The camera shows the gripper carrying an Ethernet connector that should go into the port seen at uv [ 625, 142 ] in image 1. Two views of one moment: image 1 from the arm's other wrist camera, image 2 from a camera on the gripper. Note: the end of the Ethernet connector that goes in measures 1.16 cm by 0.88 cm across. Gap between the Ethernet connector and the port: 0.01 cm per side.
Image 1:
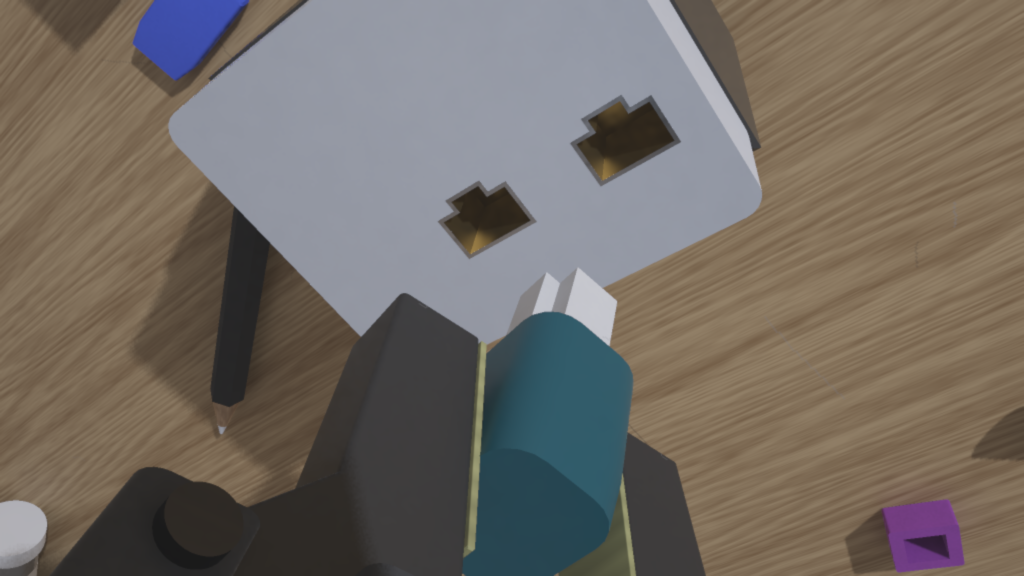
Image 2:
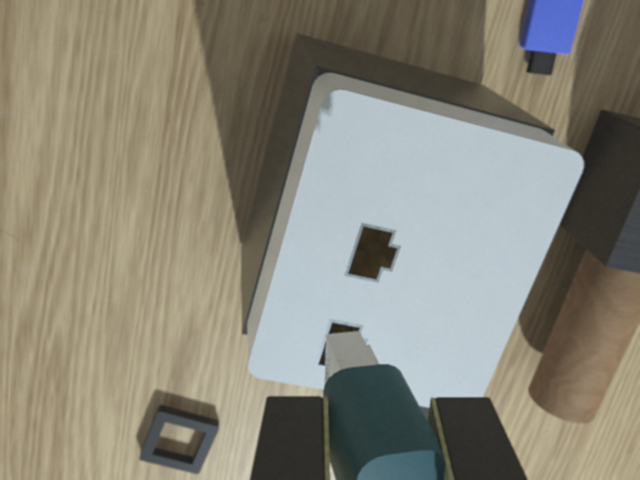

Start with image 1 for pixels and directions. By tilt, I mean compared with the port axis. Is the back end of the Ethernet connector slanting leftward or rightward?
It slants leftward.

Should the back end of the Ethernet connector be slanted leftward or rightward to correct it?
It should be slanted rightward.

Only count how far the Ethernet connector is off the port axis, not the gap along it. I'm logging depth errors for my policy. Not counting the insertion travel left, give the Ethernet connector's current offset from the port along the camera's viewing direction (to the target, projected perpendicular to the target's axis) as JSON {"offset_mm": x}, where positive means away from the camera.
{"offset_mm": 12.2}

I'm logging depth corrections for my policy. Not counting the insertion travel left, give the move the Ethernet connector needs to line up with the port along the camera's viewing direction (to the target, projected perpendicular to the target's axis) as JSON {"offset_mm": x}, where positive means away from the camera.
{"offset_mm": -12.2}

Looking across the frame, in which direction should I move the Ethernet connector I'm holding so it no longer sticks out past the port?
To the right.

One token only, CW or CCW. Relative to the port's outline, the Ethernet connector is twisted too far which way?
CCW

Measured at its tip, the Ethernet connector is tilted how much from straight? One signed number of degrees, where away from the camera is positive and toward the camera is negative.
+5°

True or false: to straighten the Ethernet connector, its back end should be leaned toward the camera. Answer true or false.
false
